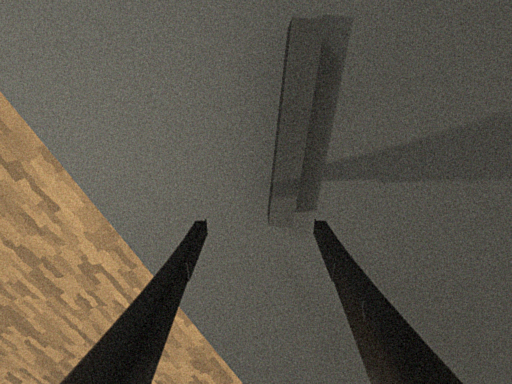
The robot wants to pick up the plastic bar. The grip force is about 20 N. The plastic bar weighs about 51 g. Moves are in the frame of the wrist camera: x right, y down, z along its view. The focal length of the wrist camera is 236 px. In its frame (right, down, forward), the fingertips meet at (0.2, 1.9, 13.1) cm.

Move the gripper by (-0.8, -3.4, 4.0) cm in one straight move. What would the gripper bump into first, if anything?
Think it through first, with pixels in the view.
Path of the gripper's tip: (260, 226) to (247, 171)
Height above the table: 6.4 cm to 1.5 cm
After 4.4 cm, a finger hits the plastic bar at (293, 172).
Answer: The plastic bar

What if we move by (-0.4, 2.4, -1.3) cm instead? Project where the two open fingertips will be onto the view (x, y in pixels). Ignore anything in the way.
(194, 278) and (312, 279)

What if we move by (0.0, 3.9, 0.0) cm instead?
(207, 297) and (313, 297)
